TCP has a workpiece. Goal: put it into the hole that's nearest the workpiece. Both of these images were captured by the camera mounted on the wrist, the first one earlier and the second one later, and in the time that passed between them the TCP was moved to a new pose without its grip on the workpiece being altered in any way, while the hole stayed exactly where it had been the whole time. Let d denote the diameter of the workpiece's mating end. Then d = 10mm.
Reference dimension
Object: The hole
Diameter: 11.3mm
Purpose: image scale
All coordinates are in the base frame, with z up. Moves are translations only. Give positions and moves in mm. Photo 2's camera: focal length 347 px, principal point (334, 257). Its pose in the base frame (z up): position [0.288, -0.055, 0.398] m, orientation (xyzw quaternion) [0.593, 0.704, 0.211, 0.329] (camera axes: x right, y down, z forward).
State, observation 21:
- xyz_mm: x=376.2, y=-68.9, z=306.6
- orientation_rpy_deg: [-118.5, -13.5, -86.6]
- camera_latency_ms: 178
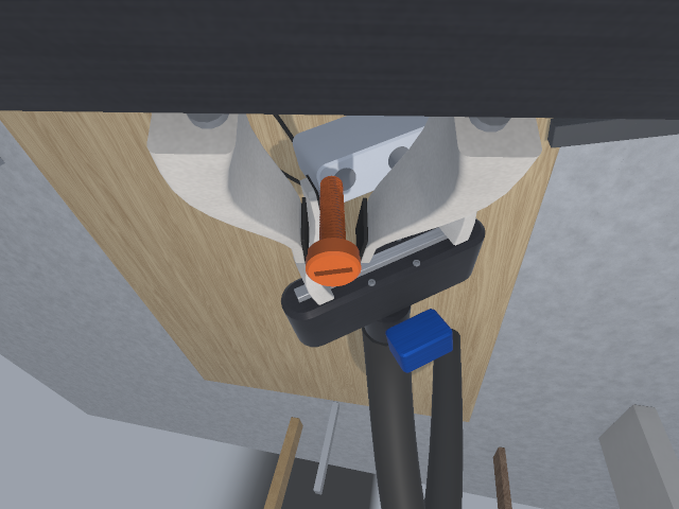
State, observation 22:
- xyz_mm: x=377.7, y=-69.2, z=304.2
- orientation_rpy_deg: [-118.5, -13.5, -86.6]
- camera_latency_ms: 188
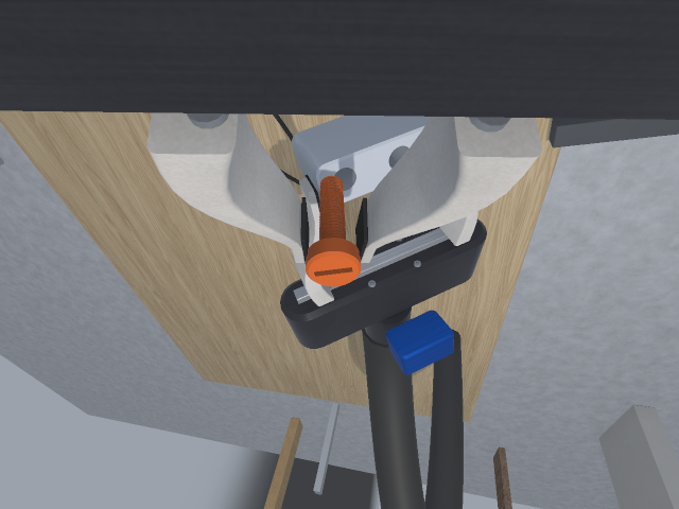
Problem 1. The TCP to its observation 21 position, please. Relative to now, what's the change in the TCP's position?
x=-1.5, y=0.3, z=2.4
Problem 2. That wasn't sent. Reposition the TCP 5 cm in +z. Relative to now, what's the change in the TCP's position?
x=0.0, y=0.0, z=50.0
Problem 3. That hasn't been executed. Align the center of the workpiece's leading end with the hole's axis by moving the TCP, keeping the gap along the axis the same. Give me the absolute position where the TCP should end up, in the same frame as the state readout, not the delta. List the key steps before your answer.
Now at x=377.7, y=-69.2, z=304.2
Move by x=0.0, y=6.0, z=-3.9
x: 377.7 + 0.0 = 377.7
y: -69.2 + 6.0 = -63.2
z: 304.2 - 3.9 = 300.3
=> x=377.7, y=-63.2, z=300.3
